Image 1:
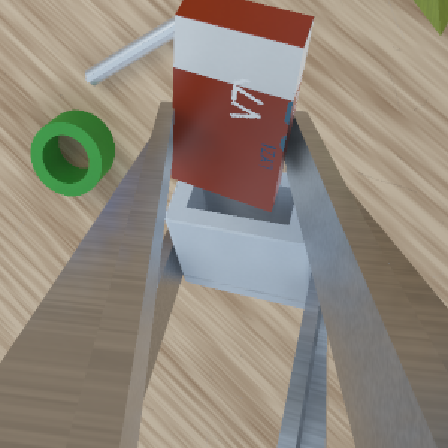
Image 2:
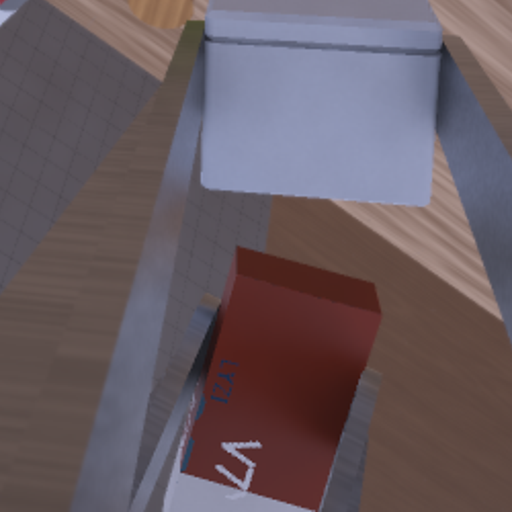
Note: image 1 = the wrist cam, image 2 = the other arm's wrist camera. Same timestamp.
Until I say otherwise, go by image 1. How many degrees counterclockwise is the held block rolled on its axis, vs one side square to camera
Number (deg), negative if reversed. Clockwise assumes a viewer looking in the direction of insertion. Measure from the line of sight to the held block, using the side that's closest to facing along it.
-12
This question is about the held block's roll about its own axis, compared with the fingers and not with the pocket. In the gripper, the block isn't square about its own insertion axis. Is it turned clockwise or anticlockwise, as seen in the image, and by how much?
clockwise, 16°
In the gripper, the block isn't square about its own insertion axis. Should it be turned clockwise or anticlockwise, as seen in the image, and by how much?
anticlockwise, 16°
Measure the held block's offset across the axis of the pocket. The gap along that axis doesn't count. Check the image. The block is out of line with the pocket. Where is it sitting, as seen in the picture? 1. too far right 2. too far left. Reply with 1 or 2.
2
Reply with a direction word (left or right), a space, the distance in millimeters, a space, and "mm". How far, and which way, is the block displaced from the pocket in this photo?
left 2 mm
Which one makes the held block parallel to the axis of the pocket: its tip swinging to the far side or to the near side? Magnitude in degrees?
6 deg to the near side
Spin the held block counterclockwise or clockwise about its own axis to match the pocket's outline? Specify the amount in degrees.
3 deg counterclockwise
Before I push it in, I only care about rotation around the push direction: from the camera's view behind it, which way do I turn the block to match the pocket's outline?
Counterclockwise
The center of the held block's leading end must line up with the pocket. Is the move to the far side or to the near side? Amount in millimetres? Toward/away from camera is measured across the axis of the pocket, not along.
5 mm to the far side
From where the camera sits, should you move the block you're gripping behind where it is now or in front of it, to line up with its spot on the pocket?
Behind
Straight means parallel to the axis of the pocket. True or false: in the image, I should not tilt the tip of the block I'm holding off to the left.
True
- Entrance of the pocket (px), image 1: (241, 197)
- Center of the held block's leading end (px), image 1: (225, 180)
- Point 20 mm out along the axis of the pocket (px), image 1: (226, 131)
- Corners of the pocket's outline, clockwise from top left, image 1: (198, 173), (297, 188), (288, 225), (186, 207)
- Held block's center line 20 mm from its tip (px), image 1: (233, 112)
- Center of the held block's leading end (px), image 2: (307, 278)
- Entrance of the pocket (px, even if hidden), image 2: (311, 168)
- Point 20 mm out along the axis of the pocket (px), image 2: (305, 302)
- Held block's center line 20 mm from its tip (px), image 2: (268, 406)
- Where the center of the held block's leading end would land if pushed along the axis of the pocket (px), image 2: (311, 189)
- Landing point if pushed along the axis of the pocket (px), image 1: (235, 221)
